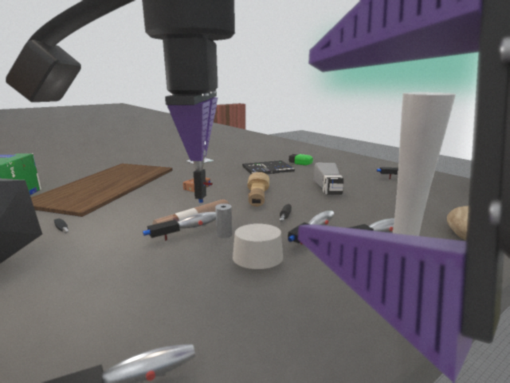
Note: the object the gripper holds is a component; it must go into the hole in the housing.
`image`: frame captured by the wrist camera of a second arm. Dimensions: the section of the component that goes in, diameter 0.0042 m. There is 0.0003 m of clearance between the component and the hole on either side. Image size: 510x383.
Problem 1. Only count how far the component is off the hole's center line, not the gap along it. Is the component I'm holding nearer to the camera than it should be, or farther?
It's farther than it should be.
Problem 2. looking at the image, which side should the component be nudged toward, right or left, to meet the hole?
right
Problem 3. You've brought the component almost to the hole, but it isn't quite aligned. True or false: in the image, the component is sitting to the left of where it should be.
True
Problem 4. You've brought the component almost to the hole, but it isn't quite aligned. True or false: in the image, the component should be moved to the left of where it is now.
False
